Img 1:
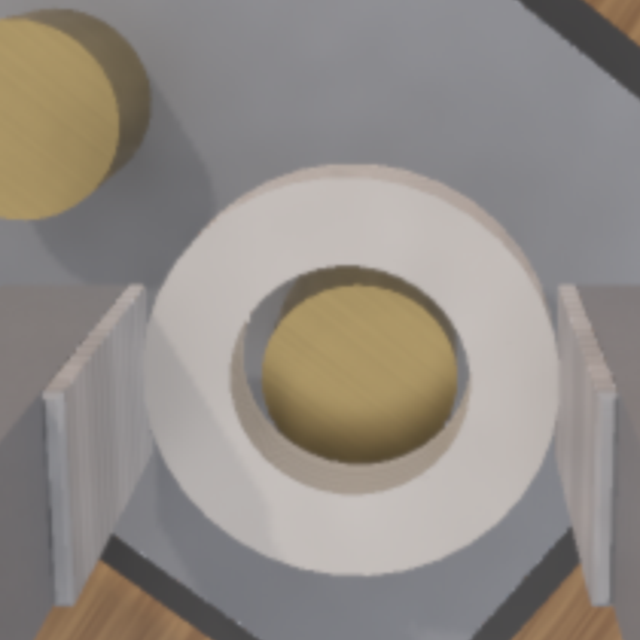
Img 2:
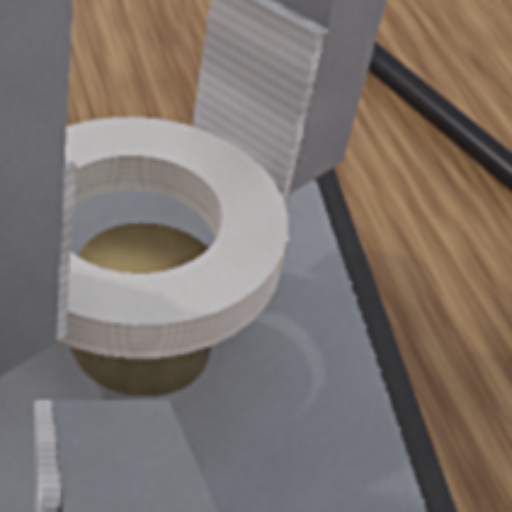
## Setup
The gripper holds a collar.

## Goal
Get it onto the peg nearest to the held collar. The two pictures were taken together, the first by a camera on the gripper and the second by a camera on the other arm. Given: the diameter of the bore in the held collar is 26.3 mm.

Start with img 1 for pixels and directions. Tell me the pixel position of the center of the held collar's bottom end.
(356, 357)

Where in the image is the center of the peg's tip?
(359, 380)

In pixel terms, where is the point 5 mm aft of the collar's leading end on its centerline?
(352, 373)

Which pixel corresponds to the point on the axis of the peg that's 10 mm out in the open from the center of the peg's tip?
(354, 414)

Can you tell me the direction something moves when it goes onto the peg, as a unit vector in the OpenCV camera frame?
[0.00, -0.17, 0.99]

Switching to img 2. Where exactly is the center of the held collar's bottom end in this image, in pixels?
(132, 246)

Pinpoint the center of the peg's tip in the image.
(149, 272)

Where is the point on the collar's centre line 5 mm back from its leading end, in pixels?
(134, 223)

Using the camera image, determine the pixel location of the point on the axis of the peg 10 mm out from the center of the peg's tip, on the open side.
(155, 224)

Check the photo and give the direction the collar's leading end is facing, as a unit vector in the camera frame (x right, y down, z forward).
[0.02, 0.71, 0.71]

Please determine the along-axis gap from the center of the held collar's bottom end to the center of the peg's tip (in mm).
3 mm

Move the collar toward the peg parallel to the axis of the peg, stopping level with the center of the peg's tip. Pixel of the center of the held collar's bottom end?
(131, 259)

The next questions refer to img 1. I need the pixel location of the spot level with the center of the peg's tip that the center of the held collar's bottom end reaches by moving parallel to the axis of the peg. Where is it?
(358, 348)

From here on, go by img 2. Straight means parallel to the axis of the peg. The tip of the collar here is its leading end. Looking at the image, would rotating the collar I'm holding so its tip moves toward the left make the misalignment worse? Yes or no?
No

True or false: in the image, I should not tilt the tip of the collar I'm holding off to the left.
False

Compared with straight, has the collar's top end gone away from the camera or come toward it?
Toward

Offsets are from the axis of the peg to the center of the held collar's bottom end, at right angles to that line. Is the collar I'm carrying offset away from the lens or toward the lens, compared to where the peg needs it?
It's offset away from the lens.
